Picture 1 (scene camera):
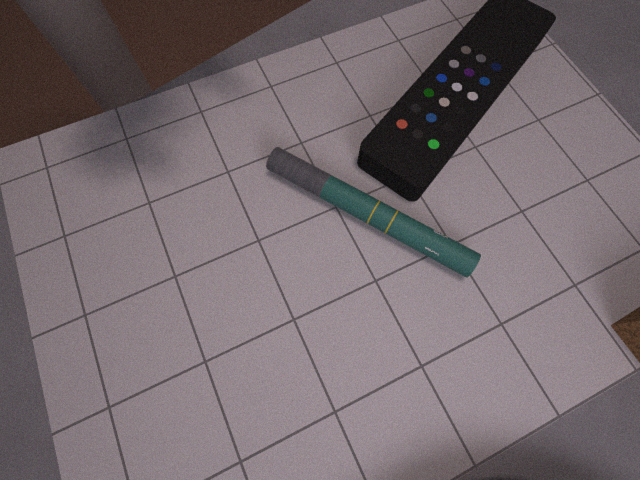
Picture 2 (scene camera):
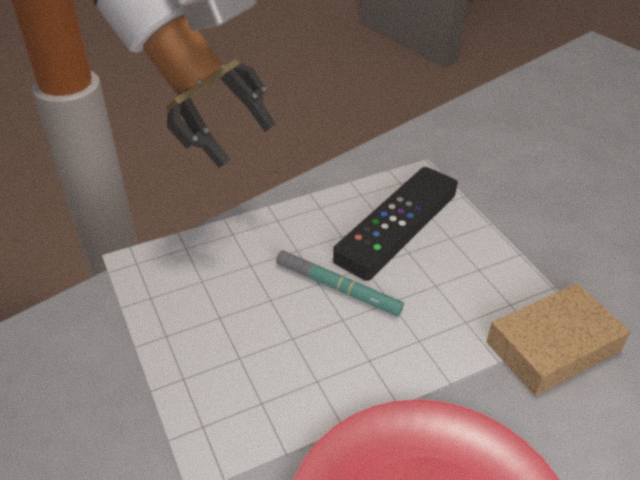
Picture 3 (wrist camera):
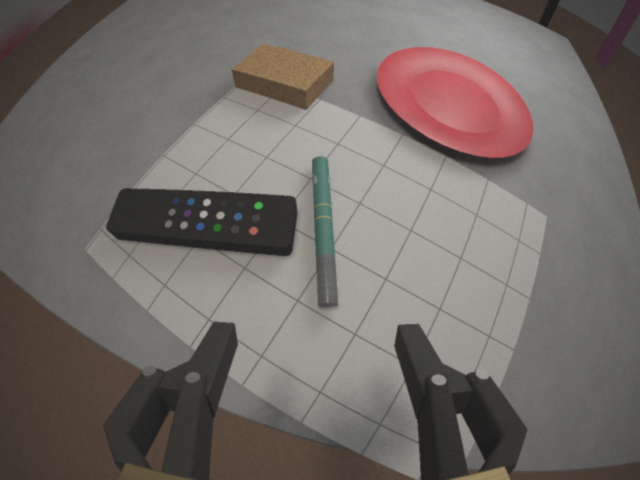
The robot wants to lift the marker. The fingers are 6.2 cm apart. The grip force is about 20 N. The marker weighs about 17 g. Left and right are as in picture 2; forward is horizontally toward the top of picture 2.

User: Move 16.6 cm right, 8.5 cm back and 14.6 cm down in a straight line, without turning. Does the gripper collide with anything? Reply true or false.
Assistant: true
